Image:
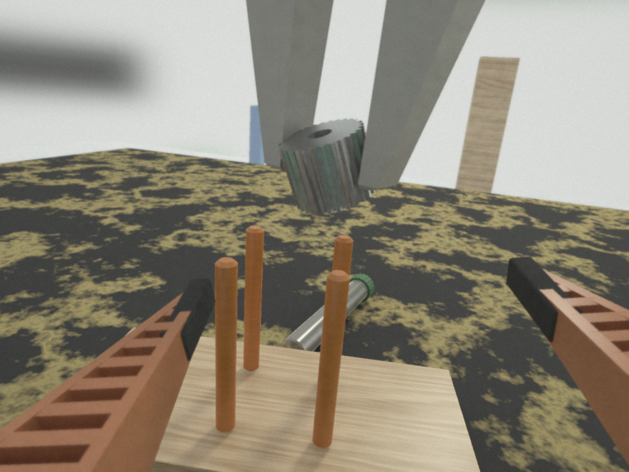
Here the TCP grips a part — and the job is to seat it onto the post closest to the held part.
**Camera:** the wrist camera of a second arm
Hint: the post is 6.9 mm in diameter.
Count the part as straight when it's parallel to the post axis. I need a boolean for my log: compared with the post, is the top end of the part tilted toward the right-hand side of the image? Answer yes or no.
no
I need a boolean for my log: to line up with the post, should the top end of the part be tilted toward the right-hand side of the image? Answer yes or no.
yes
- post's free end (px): [338, 272]
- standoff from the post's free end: 21.2 mm
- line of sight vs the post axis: 66.6 deg
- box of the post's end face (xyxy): [331, 269, 346, 275]
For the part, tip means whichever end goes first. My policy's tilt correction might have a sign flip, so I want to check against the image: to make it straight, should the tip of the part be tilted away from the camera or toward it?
The tip should be tilted toward the camera.
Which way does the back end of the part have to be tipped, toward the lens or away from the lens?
Away from the lens
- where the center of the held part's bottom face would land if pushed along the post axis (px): [330, 258]
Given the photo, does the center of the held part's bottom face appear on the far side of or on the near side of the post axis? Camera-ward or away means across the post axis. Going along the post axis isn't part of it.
far side
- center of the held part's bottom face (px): [336, 194]
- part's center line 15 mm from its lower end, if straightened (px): [340, 144]
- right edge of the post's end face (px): [346, 273]
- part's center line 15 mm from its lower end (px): [323, 147]
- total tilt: 22.0 deg
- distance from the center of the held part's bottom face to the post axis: 10.9 mm
